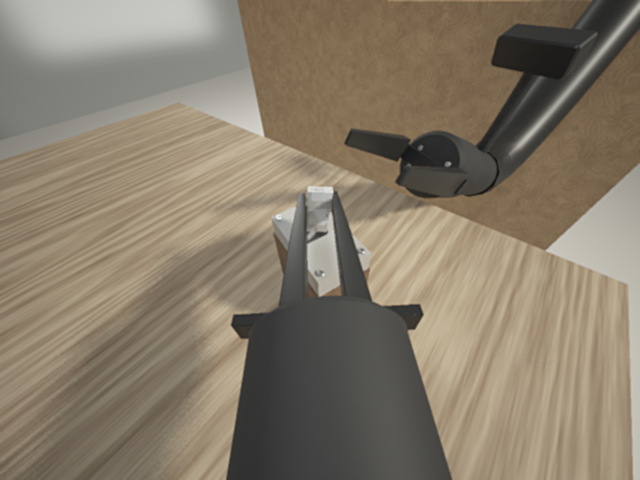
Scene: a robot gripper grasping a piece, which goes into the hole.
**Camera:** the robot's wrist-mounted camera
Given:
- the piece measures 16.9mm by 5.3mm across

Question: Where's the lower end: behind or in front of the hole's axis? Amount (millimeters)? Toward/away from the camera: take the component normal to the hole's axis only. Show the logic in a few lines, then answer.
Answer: Lower end at (316, 229), hole at (312, 234)
Gap along the axis ≈ 6.5 mm
Pushed straight in, it lands at (316, 234)
Its miss has a component of 0.7 px toward the viewer
Scale that way ≈ 0.88 px/mm
Offset = 0.7 / 0.88 = 0.8 mm
Final answer: in front, 0.8 mm
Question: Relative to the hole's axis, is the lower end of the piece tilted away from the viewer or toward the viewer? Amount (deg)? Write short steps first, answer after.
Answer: Lower end at (316, 229)
30 mm back along its center line: (318, 203)
If it were straight, that would be at (314, 200)
The difference has a component of 2.2 px toward the viewer
At about 0.89 px/mm, that's 2.2 / 0.89 = 2.5 mm
Its top leans asin(2.5 / 30) = 5° that way, so its lower end points away from the viewer
Final answer: away, 5 degrees
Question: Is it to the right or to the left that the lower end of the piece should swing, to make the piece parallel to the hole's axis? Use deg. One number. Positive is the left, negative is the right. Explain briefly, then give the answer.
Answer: Lower end at (316, 229)
30 mm back along its center line: (318, 203)
If it were straight, that would be at (314, 200)
The difference has a component of 3.9 px to the right
At about 1.38 px/mm, that's 3.9 / 1.38 = 2.8 mm
Its top leans asin(2.8 / 30) = 5° that way, so its lower end points to the left
Final answer: -5
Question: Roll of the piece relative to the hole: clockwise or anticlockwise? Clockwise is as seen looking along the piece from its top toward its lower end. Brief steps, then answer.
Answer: Across its lower end, its midline runs from (305, 229) to (326, 229)
Matched to the hole, that would run from (307, 233) to (324, 225)
So it's rolled about 30° clockwise
Final answer: clockwise
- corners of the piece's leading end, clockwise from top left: (305, 226), (326, 226), (326, 231), (305, 231)
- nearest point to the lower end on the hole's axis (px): (312, 228)
